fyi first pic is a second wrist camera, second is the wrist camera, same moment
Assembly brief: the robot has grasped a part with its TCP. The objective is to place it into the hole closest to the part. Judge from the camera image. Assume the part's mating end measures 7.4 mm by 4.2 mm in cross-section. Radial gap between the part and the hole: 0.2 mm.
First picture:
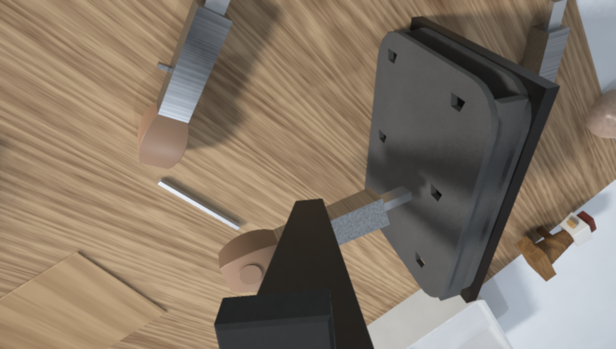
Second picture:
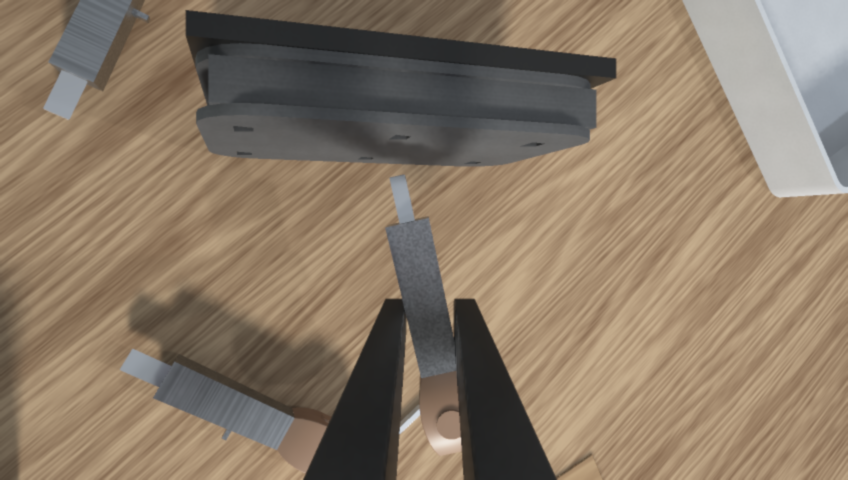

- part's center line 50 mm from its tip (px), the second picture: (436,348)
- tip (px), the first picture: (408,193)

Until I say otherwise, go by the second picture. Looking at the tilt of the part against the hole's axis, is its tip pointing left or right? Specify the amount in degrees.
left, 13°

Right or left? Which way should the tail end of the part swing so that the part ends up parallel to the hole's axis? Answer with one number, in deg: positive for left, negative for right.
+13

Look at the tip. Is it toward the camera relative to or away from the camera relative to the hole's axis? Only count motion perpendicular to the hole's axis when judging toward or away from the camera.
away

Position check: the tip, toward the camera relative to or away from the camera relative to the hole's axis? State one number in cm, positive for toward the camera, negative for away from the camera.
-0.40
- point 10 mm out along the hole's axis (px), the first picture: (413,198)
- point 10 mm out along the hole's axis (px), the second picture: (400,174)

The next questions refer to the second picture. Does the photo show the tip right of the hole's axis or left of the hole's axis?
left

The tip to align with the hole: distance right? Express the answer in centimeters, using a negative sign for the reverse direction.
+0.08
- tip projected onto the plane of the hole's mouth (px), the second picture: (397,139)
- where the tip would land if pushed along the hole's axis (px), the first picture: (429,187)
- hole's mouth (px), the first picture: (435,193)
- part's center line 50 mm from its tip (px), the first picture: (293,242)
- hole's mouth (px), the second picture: (400,137)
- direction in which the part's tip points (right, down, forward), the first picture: [0.92, -0.38, 0.13]
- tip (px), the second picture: (397,176)

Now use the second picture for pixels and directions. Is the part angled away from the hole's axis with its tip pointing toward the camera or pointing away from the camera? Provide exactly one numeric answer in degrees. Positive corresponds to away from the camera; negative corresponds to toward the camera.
-3

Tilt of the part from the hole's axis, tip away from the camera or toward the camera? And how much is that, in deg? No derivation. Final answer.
toward, 3°

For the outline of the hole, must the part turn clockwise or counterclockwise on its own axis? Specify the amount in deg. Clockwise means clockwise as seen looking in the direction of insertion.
clockwise, 18°
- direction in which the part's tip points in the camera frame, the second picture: [-0.21, -0.97, -0.09]

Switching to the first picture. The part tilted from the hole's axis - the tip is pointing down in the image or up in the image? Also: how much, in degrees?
up, 9°
